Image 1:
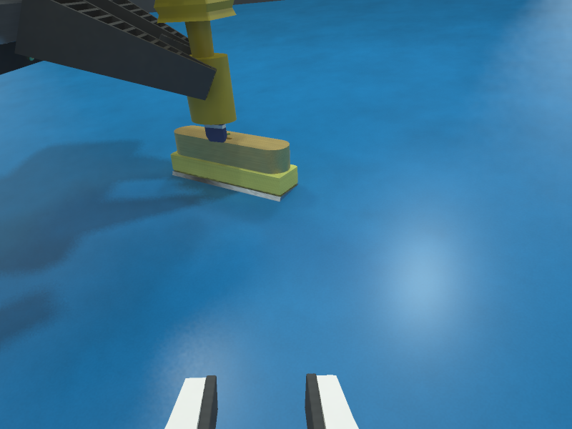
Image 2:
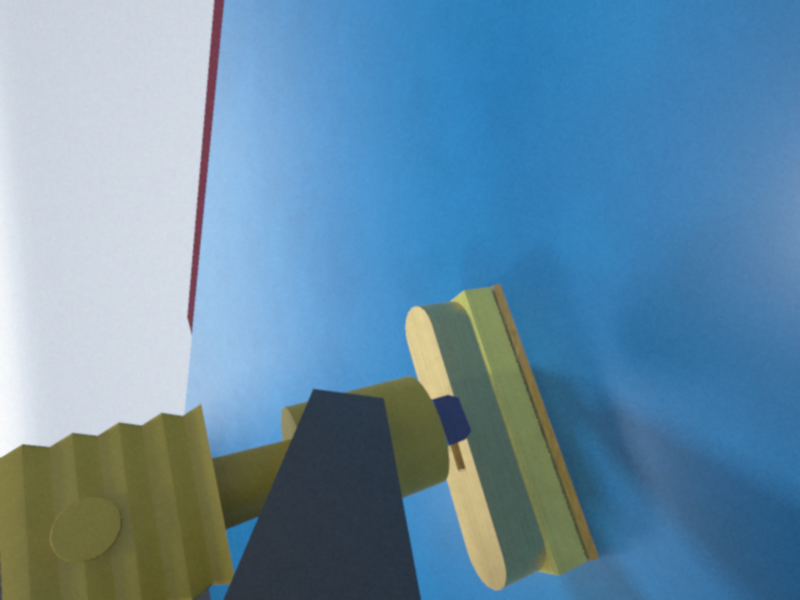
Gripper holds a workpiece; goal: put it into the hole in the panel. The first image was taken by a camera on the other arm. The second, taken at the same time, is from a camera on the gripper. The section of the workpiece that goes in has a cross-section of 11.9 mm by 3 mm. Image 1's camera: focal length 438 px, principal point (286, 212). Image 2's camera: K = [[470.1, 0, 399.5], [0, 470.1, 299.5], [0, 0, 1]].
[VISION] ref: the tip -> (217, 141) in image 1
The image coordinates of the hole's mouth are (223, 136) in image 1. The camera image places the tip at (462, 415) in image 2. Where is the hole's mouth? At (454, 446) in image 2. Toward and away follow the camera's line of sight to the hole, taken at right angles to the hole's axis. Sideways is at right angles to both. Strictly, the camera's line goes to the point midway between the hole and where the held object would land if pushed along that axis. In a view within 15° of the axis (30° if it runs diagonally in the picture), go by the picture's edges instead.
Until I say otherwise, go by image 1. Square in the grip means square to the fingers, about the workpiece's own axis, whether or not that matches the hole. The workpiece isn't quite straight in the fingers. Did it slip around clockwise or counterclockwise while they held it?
It slipped around clockwise, 28 degrees.
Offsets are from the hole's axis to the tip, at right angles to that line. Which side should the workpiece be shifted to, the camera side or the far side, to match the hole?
The far side, 14.8 mm.
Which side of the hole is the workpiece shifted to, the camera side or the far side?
The camera side, 14.8 mm.
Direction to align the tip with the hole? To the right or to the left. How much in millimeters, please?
Right, 3.3 mm
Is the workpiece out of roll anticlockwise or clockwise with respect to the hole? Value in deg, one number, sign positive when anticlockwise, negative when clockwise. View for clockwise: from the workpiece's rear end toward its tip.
4
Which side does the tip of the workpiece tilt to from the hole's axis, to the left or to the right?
Right
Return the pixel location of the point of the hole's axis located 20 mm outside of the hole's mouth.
(219, 102)
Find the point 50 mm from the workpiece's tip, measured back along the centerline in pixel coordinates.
(201, 44)
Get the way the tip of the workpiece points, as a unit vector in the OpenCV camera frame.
[0.09, 0.87, 0.48]
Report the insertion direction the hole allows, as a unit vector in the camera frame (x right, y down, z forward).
[0.04, 0.88, 0.47]
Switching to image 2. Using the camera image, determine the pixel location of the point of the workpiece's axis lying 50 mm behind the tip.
(272, 476)
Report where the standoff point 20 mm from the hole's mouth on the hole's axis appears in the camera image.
(391, 466)
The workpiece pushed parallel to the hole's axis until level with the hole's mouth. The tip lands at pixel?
(470, 413)
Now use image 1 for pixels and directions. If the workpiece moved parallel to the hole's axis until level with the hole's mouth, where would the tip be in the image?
(218, 145)
